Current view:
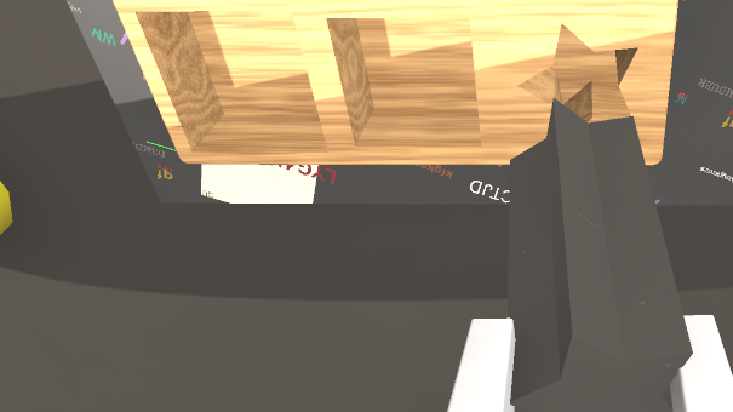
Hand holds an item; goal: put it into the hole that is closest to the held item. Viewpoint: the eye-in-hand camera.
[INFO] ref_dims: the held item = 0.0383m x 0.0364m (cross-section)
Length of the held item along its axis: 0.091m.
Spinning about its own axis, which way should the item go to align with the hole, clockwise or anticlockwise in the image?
It should go clockwise.
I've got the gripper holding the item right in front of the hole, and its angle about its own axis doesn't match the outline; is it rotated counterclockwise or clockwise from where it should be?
It's rotated 2.1° counterclockwise from where it should be.
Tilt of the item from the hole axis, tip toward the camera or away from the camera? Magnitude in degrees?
1.8° toward
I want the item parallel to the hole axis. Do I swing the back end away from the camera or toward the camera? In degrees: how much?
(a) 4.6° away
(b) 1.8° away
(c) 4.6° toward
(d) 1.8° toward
d
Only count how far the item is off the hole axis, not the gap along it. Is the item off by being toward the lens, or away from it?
Away from the lens, 8 mm.
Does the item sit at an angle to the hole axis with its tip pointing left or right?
Left
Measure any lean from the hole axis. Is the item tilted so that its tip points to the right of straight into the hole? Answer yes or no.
no
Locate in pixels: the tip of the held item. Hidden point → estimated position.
(577, 155)
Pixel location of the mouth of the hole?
(582, 86)
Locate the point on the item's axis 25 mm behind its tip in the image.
(583, 204)
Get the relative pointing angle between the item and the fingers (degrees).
4.1
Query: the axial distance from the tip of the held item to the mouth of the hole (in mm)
30
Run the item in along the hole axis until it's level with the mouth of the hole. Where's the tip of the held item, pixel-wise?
(577, 109)
